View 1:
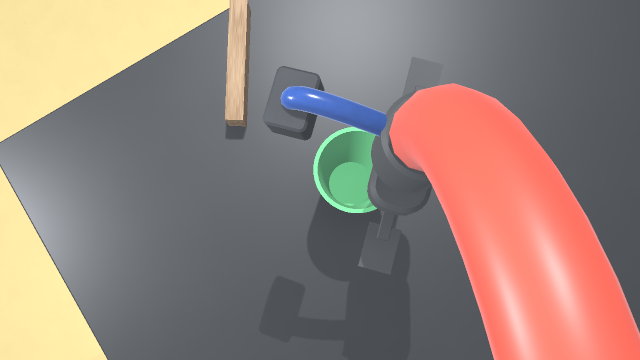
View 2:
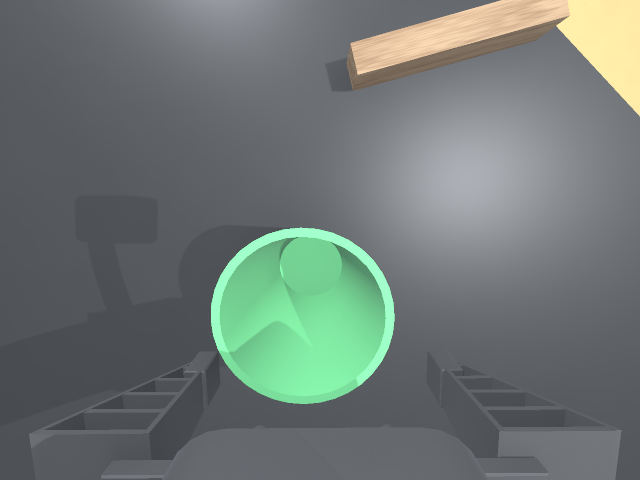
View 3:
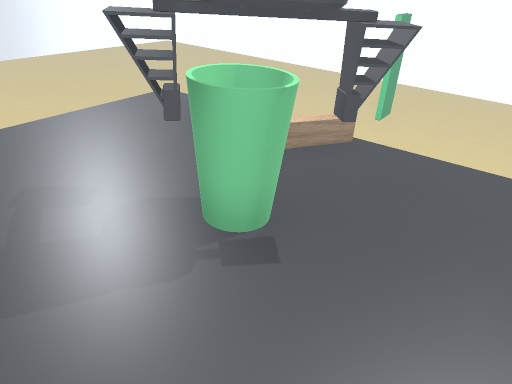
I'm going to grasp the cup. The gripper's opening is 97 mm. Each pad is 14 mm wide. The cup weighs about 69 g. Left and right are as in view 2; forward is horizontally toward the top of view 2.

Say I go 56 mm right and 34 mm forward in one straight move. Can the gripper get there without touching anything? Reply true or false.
false
